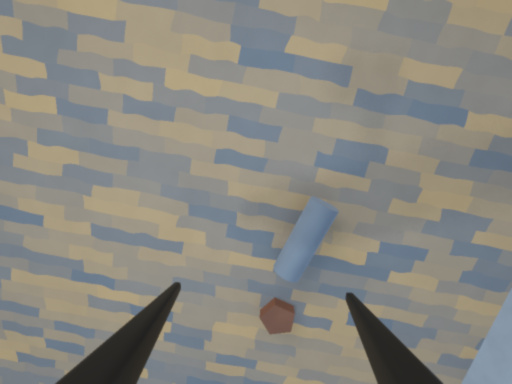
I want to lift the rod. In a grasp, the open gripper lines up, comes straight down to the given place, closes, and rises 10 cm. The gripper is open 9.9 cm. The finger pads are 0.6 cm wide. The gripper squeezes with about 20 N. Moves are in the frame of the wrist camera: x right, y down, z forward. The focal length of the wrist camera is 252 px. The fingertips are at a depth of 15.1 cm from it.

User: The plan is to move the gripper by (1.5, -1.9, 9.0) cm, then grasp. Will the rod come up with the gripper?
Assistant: Yes

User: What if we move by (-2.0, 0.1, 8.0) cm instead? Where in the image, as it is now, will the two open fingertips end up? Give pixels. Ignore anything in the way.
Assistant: (185, 255) and (292, 261)

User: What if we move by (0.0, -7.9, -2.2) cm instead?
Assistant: (168, 149) and (360, 156)

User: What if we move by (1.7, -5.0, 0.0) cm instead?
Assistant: (209, 203) and (374, 211)

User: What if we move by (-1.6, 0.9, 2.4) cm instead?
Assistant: (168, 286) and (310, 295)

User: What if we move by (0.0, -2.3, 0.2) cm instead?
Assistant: (181, 247) and (344, 255)

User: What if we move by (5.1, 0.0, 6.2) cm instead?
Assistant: (262, 258) and (380, 265)

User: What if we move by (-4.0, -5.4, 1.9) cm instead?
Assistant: (131, 196) and (276, 203)
